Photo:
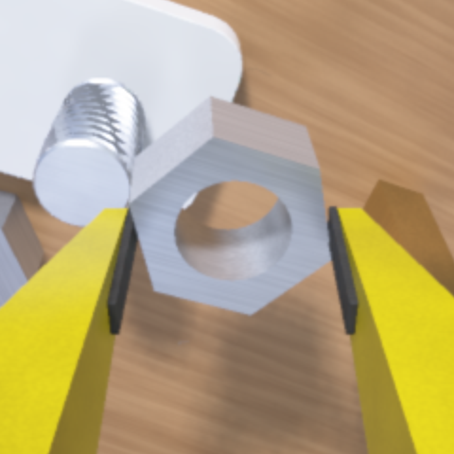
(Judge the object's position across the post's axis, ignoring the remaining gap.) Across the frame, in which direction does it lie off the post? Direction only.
right

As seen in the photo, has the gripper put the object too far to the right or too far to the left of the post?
It has put it too far to the right.

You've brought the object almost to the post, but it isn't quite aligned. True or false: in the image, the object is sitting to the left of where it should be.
False

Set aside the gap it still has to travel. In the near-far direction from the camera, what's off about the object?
It's too near the camera.

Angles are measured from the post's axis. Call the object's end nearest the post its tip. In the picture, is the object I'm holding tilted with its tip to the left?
Yes
